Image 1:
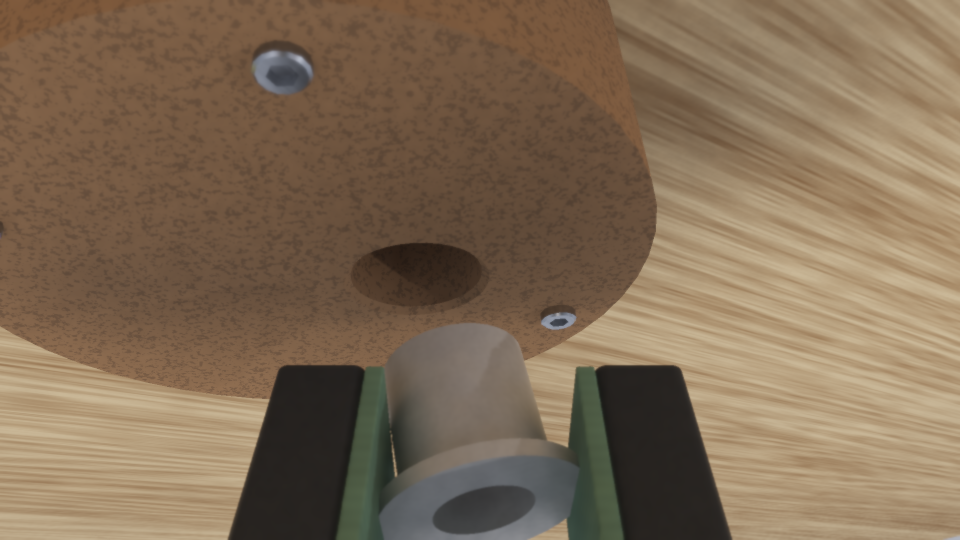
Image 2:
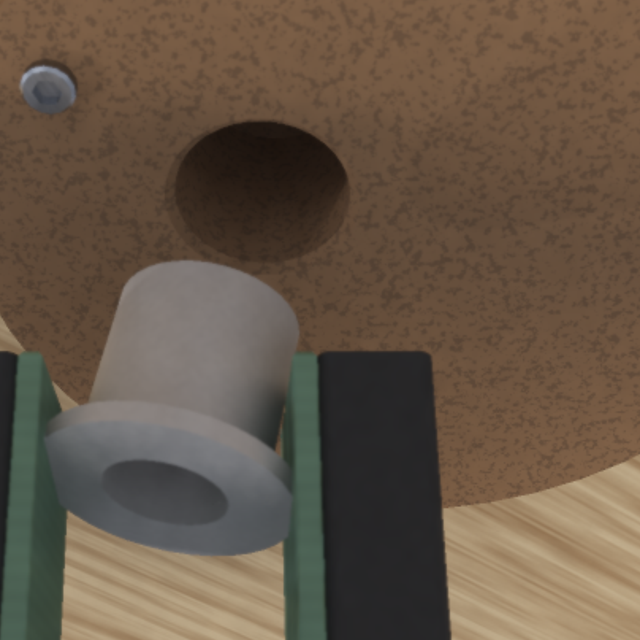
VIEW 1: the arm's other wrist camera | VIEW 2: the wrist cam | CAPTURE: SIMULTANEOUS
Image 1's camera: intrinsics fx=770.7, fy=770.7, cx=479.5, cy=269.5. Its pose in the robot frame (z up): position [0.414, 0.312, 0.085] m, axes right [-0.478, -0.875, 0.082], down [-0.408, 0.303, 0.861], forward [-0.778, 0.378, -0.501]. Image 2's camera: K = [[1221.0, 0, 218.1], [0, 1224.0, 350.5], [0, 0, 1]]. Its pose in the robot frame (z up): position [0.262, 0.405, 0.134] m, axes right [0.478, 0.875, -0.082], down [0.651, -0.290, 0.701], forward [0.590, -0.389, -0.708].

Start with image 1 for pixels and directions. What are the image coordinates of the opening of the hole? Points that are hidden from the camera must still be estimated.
(417, 281)
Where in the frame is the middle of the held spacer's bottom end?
(452, 367)
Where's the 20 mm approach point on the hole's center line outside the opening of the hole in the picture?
(423, 414)
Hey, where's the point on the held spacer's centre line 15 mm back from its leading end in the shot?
(475, 471)
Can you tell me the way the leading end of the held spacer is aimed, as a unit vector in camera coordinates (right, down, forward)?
[-0.20, -0.74, 0.65]
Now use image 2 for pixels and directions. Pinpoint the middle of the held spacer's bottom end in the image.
(209, 319)
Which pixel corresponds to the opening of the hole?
(261, 201)
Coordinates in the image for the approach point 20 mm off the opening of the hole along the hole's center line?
(249, 330)
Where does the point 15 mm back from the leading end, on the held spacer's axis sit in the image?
(176, 447)
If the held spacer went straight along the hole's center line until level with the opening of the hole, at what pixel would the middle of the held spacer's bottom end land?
(221, 224)
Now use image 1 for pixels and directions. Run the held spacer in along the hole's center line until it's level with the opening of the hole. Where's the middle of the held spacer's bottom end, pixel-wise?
(446, 267)
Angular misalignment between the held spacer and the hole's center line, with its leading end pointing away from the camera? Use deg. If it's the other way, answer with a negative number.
11.1
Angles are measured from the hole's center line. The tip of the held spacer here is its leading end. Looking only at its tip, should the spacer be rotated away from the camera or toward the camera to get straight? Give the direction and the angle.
Toward the camera, 11.1°
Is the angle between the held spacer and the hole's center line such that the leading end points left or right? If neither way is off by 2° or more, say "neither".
left
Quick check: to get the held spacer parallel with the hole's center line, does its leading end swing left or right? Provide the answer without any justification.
right
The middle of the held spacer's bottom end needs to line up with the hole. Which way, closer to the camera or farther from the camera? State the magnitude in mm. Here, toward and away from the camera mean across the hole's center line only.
farther, 3.6 mm
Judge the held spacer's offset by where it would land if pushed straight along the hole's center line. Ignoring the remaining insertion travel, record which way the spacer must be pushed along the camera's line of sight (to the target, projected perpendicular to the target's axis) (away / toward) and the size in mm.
Away, 3.6 mm
